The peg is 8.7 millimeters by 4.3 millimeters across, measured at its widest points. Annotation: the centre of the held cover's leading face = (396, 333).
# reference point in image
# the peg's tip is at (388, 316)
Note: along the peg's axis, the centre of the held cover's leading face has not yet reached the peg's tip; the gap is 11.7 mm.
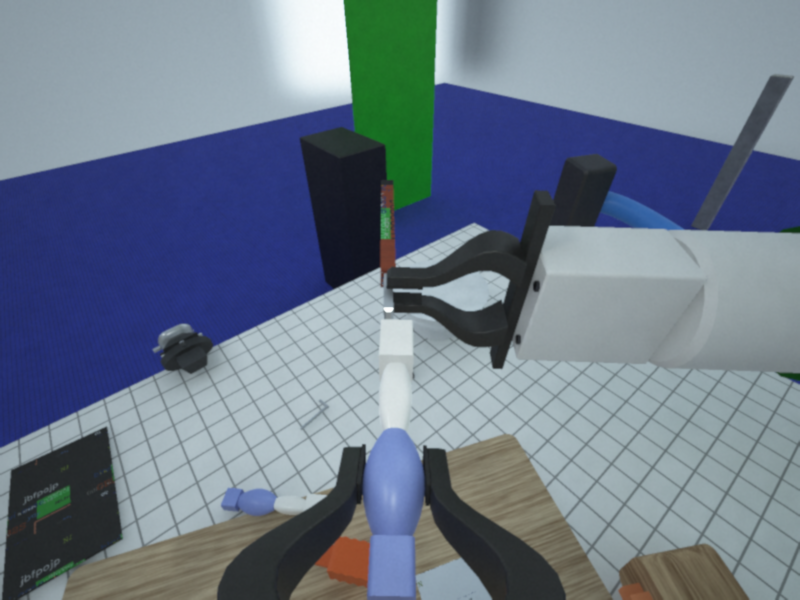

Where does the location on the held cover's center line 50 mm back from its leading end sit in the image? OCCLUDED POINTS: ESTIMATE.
(394, 445)
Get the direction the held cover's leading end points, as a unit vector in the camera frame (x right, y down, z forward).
[0.01, -0.69, 0.73]
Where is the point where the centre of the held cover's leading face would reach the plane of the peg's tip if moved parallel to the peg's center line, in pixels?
(396, 314)
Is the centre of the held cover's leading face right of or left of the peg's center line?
right
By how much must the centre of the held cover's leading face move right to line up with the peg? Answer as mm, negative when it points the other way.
-3.4
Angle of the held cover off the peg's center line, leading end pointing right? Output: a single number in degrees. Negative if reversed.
2
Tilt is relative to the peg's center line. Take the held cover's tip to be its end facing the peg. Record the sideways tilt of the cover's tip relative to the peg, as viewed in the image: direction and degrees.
Right, 2°
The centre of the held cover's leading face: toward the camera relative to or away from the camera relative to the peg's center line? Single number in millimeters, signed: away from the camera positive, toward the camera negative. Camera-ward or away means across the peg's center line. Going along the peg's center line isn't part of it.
-1.4
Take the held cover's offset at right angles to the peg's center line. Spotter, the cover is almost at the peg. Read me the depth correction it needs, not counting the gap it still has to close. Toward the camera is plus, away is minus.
-1.4 mm
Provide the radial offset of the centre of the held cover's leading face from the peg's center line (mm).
3.7 mm
